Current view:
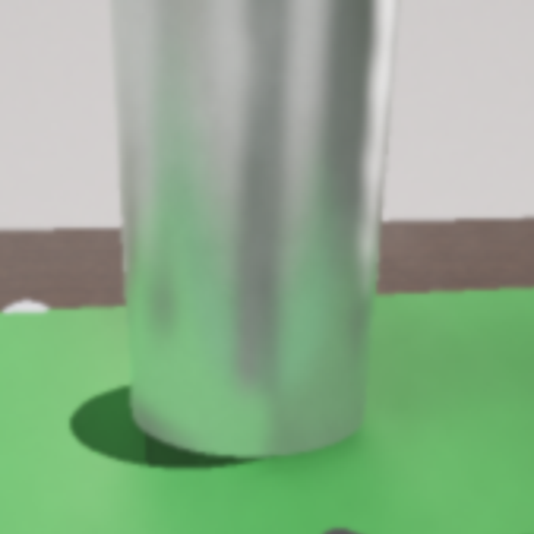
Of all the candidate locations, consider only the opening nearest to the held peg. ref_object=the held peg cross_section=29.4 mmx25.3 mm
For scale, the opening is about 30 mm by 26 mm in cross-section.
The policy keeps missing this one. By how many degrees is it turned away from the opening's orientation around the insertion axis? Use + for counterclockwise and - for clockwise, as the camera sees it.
5°
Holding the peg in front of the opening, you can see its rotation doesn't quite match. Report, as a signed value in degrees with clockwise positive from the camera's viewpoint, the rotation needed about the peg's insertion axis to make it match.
+5 degrees
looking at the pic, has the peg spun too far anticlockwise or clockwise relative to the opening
anticlockwise
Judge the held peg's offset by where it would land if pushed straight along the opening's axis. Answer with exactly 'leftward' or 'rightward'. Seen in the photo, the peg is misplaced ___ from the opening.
rightward
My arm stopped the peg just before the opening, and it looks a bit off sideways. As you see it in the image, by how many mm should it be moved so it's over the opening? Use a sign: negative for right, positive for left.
+6.5 mm
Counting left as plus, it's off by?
-6.5 mm
